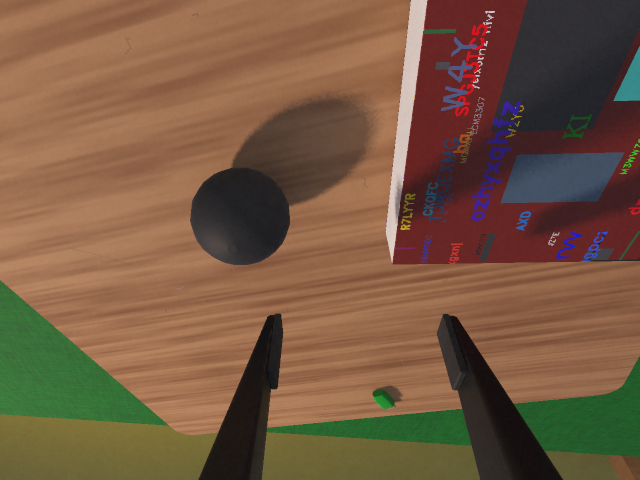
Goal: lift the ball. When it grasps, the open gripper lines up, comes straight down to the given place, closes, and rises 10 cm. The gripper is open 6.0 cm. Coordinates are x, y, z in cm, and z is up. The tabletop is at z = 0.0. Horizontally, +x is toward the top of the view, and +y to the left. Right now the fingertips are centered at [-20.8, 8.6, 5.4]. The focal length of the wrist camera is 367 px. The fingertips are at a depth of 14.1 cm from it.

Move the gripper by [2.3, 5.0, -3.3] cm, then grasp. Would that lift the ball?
Yes.
